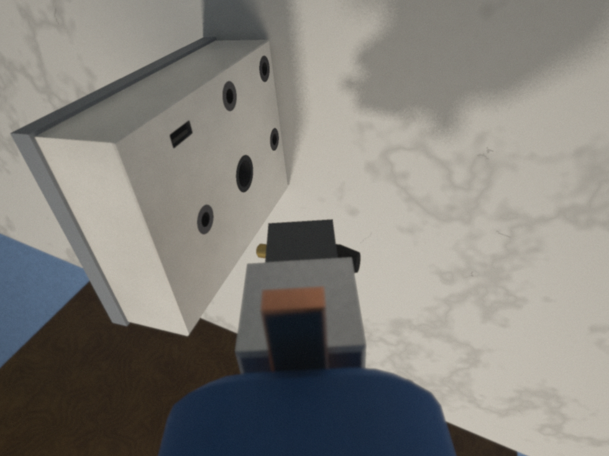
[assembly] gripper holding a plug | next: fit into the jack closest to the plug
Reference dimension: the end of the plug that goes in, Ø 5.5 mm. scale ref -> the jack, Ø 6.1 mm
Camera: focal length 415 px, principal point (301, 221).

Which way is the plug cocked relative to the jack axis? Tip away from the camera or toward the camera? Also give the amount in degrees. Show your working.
If it were straight, the plug would be seen about 66° from end-on
It's seen about 65° from end-on
Its tail end leans 66 - 65 = 1° toward the camera, so its tip points away from the camera
Answer: away, 1 degree

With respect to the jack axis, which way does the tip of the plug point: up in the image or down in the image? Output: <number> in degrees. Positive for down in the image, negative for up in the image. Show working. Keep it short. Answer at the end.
Tip at (258, 250)
30 mm back along its center line: (334, 259)
If it were straight, that would be at (334, 262)
The difference has a component of 2.9 px up in the image
At about 2.81 px/mm, that's 2.9 / 2.81 = 1.0 mm
Its tail end leans asin(1.0 / 30) = 2° that way, so its tip points down in the image
Answer: 2

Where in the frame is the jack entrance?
(205, 219)

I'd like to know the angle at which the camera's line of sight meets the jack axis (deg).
59 degrees

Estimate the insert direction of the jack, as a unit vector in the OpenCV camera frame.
[-0.94, -0.12, 0.31]

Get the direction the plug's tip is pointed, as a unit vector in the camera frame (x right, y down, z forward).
[-0.94, -0.08, 0.34]

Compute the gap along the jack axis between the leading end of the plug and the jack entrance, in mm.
23.2 mm

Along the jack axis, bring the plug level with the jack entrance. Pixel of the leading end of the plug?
(205, 242)

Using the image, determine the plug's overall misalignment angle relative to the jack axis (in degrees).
3 degrees
